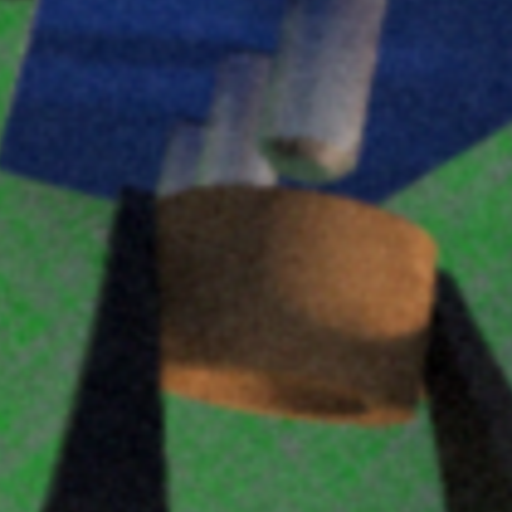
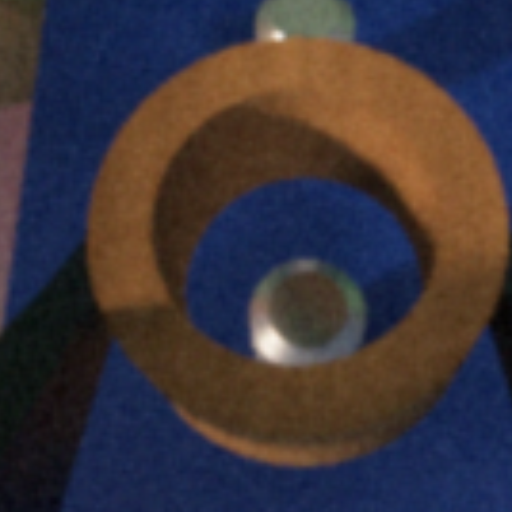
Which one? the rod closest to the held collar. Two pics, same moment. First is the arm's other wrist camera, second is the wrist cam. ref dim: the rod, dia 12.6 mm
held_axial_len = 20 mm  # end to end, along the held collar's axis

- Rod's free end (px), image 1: (301, 170)
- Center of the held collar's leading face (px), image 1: (293, 231)
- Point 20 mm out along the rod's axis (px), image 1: (271, 327)
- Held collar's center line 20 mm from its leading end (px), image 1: (268, 394)
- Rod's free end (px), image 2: (307, 309)
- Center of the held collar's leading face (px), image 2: (303, 286)
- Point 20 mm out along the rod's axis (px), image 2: (308, 246)
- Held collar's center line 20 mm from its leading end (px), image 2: (295, 218)
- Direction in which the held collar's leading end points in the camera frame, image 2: [0.05, 0.42, 0.90]
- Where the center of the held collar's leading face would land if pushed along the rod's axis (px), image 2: (303, 308)
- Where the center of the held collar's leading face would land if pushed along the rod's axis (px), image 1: (305, 171)
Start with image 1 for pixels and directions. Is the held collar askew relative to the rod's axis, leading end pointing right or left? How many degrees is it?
Left, 2 degrees
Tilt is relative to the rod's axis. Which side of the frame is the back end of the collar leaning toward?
Right
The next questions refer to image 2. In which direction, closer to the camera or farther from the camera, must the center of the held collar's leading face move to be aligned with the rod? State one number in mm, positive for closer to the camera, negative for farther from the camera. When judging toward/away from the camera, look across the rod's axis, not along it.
0
